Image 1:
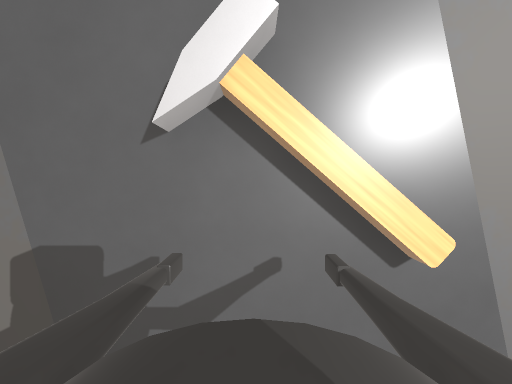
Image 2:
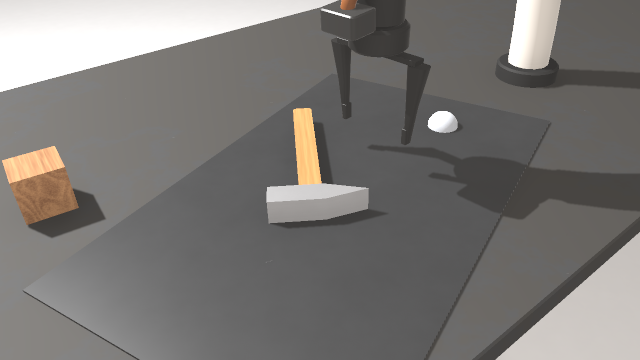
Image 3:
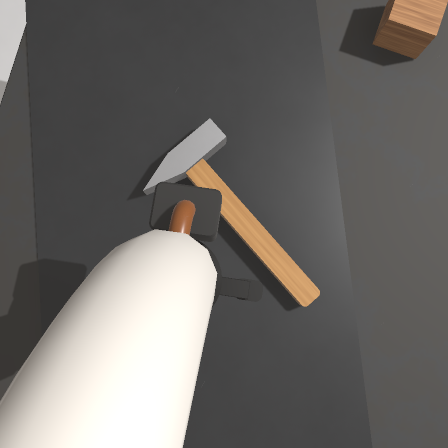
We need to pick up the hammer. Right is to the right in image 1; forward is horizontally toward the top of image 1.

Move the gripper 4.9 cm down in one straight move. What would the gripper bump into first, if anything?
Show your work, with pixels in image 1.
Path of the gripper's tip: (253, 262) to (254, 239)
Height above the table: 3.7 cm to -1.2 cm
After 3.7 cm, a finger hits the table at (317, 238).
Answer: The table
